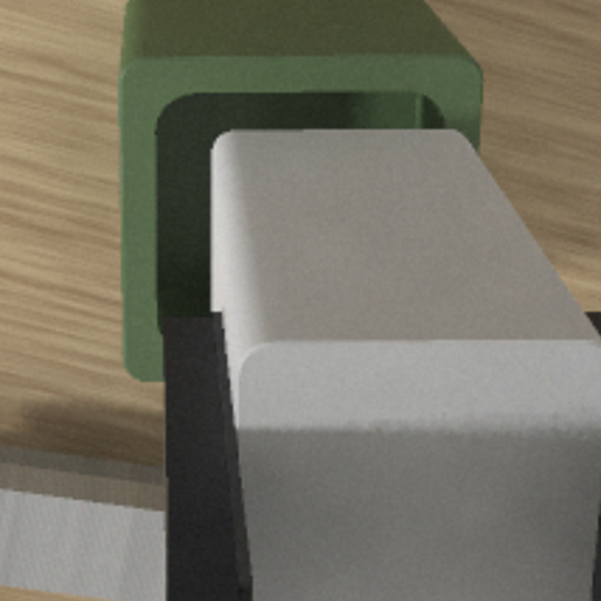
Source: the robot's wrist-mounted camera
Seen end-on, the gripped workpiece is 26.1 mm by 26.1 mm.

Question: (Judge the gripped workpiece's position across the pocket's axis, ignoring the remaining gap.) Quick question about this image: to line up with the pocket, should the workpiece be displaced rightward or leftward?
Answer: It should be displaced leftward.

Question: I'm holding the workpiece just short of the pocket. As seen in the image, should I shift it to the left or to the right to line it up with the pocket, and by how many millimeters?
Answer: To the left, 3.3 mm

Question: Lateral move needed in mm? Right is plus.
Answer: -3.3 mm

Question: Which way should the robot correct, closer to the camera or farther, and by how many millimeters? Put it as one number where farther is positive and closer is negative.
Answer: -2.4 mm

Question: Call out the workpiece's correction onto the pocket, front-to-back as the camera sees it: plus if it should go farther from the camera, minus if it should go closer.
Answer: -2.4 mm
